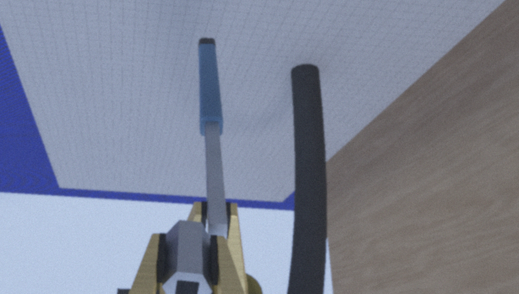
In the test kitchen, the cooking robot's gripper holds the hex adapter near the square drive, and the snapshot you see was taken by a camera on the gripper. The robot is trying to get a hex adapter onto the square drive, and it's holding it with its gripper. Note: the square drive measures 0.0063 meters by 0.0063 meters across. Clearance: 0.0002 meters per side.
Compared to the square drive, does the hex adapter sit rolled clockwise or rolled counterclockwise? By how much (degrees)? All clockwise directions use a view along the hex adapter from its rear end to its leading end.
5° clockwise
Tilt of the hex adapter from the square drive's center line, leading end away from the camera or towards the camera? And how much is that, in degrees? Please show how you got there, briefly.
If it were straight, the hex adapter would be seen about 41° from end-on
It's seen about 41° from end-on
Its rear end leans 41 - 41 = 0°
Final answer: 0°
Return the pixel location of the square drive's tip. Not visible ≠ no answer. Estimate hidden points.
(217, 231)
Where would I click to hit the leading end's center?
(188, 235)
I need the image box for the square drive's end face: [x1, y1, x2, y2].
[207, 223, 227, 239]
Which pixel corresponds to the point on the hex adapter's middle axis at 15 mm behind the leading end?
(187, 268)
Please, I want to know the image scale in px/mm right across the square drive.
3.0
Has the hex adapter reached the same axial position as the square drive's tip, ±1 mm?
Yes
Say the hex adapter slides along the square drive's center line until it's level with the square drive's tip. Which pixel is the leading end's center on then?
(188, 235)
